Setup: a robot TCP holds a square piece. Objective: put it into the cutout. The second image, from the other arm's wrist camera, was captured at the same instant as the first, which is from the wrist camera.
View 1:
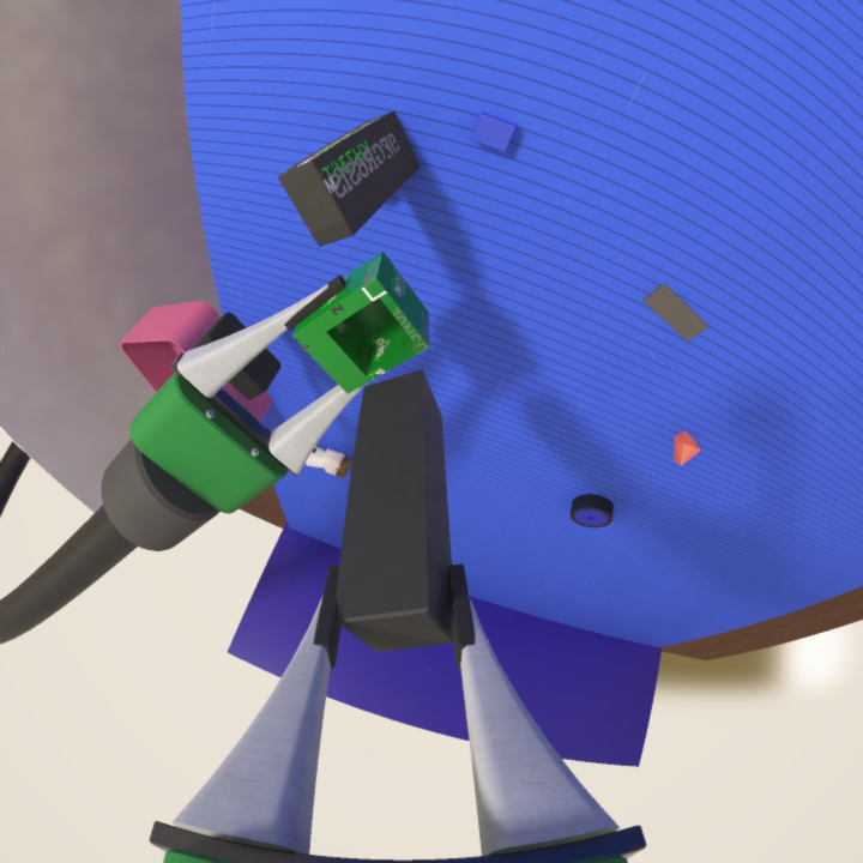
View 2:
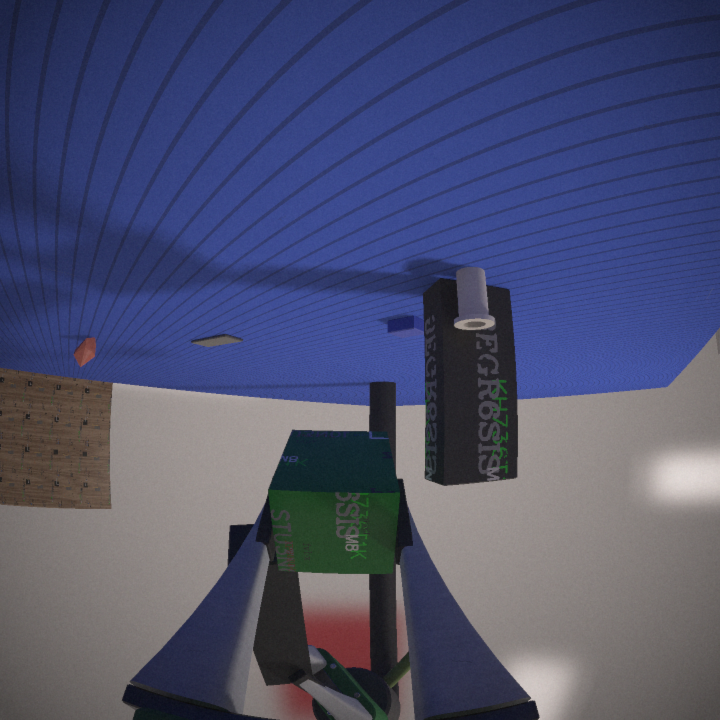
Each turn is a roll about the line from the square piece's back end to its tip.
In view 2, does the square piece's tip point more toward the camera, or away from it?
Toward

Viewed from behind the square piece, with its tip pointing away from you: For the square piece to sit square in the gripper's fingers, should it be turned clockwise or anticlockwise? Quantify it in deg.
Clockwise, 20 deg

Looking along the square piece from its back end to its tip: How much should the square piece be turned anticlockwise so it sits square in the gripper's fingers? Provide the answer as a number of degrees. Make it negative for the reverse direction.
-20

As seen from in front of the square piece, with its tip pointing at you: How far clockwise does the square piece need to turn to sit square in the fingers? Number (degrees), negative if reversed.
-20

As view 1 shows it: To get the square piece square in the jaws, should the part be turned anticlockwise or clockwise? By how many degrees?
Clockwise, 20 deg
